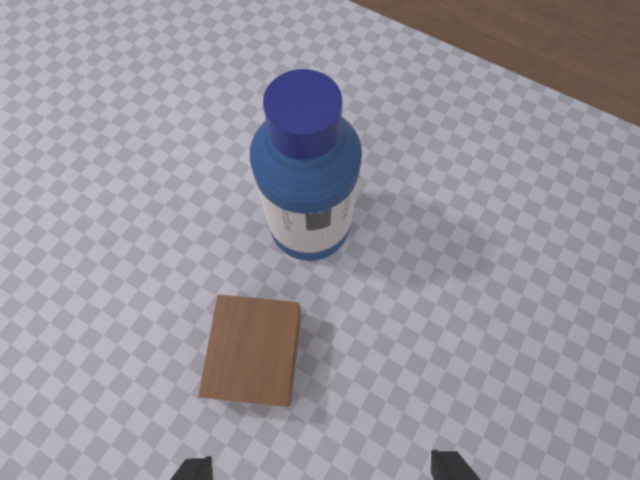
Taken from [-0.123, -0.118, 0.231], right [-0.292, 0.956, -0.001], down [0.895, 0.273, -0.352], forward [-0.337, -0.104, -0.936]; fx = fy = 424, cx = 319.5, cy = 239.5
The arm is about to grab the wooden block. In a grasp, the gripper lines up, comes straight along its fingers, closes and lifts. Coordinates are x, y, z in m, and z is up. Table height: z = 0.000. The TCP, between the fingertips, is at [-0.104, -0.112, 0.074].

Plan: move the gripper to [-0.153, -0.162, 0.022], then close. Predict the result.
It's held firmly, and lifts cleanly.
